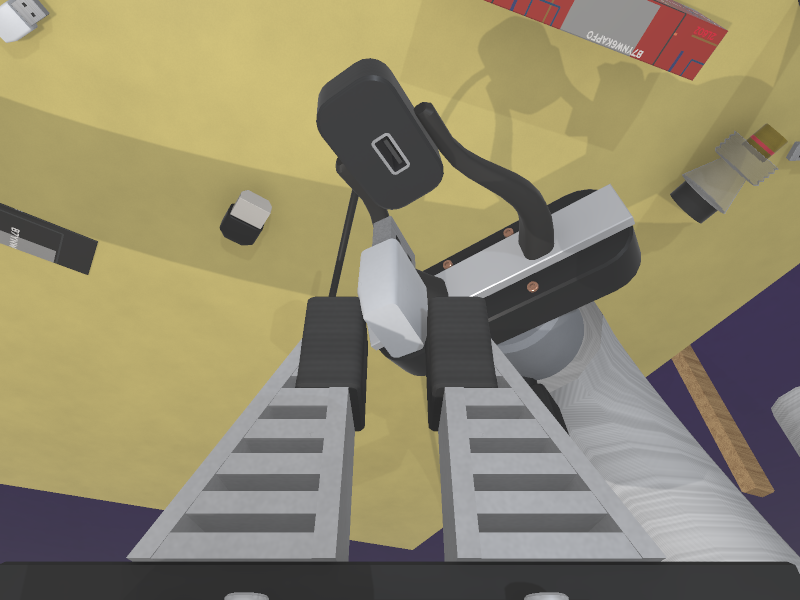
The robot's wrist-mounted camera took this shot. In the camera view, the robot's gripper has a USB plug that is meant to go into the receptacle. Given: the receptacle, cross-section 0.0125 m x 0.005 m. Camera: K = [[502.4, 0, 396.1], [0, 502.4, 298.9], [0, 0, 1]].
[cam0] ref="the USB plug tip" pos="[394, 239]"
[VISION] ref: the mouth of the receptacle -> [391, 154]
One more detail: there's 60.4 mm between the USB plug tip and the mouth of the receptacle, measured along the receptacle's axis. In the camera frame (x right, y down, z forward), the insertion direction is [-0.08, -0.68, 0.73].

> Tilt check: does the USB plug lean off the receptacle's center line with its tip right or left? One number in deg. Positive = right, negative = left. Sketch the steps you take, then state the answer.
Tip at [394, 239]
30 mm back along its center line: [394, 330]
If it were straight, that would be at [407, 337]
The difference has a component of 12.2 px left
At about 5.53 px/mm, that's 12.2 / 5.53 = 2.2 mm
Its rear end leans asin(2.2 / 30) = 4° that way, so its tip points right
Answer: +4
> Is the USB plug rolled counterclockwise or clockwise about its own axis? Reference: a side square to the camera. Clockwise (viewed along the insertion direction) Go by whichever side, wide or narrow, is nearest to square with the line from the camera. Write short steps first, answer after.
Across its tip, its midline runs from [385, 243] to [403, 235]
Square to the camera, that would run from [384, 239] to [404, 239]
So it's rolled about 28° counterclockwise
Answer: counterclockwise
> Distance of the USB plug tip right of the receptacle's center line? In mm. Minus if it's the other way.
-2.3
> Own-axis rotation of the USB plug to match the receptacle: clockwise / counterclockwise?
counterclockwise
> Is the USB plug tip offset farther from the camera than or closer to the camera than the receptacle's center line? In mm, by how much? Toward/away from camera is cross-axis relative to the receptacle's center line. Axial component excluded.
10.5 mm closer
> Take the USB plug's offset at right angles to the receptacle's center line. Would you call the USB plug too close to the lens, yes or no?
Yes
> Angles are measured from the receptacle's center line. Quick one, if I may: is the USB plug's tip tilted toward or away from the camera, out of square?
Away
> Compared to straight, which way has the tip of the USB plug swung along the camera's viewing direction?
Away from the camera
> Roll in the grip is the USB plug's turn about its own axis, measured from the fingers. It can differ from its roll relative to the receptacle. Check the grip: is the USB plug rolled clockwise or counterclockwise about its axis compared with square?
counterclockwise
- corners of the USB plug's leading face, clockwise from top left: [373, 223], [391, 214], [415, 255], [398, 262]
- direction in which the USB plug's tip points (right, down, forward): [0.00, -0.63, 0.77]
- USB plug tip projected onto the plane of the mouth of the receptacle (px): [379, 124]
